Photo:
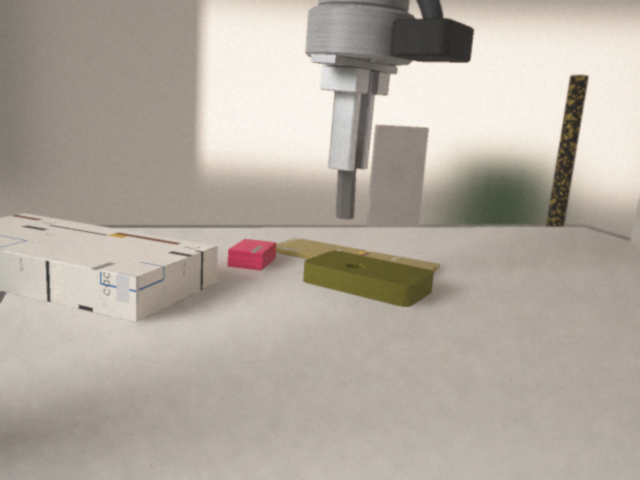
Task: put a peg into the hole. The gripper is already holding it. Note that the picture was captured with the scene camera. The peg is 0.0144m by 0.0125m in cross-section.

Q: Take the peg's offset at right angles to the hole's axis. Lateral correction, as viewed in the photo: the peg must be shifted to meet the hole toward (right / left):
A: Right
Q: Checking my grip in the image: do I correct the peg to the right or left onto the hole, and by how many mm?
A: Right, 11.1 mm
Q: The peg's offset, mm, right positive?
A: -11.1 mm
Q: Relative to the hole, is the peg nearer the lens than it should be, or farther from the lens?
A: Farther
